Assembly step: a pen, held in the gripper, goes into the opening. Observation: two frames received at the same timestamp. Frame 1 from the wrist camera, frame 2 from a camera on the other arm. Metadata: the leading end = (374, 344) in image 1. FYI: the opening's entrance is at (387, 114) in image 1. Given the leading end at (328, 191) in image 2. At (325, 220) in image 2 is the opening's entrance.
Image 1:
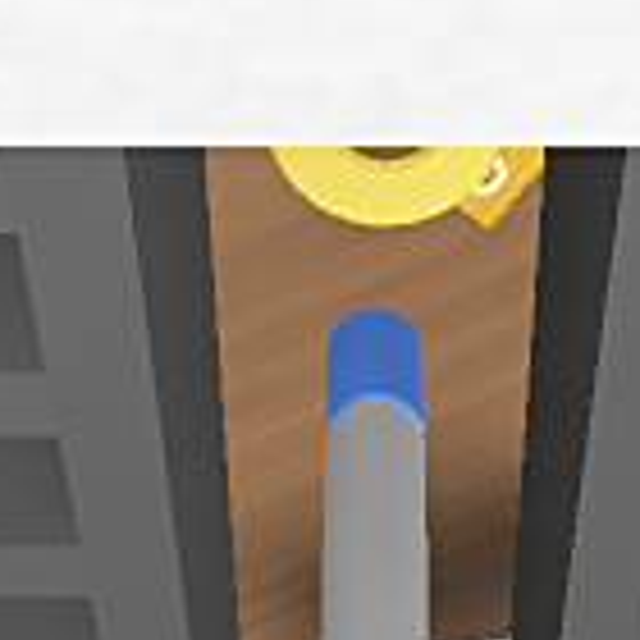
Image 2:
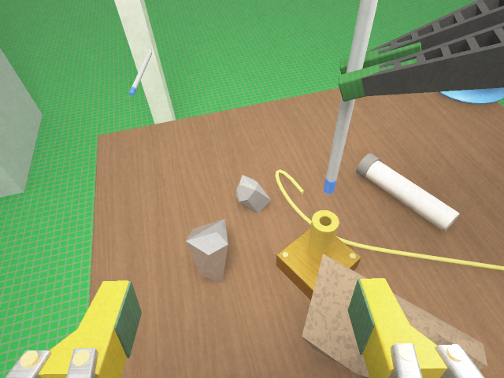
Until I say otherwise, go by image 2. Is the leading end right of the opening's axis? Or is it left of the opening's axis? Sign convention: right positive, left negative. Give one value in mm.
-2.3

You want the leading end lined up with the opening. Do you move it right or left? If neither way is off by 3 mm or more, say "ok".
ok

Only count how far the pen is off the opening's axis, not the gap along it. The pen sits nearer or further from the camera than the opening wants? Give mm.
Further, 2.1 mm.

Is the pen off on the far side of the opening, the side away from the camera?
Yes

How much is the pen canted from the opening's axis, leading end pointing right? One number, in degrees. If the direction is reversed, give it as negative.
0

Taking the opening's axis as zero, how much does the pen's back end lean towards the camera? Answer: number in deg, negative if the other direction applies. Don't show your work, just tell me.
-2
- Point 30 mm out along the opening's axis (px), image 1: (402, 299)
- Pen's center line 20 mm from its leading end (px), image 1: (374, 489)
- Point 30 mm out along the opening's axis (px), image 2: (330, 196)
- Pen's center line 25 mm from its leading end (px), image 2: (333, 165)
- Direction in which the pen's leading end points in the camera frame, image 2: [0.03, 0.68, 0.74]
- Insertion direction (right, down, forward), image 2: [0.04, 0.65, 0.76]
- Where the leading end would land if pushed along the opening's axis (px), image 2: (322, 217)
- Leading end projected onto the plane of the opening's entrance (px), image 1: (361, 138)

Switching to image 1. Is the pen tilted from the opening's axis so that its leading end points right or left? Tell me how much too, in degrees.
Right, 2°

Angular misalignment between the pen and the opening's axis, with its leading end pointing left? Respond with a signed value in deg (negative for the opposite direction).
-2

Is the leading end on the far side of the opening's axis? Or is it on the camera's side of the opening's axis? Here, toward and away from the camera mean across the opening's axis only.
Far side

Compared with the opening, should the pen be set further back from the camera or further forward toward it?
Further forward

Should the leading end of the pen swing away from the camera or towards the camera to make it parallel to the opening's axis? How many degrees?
0°
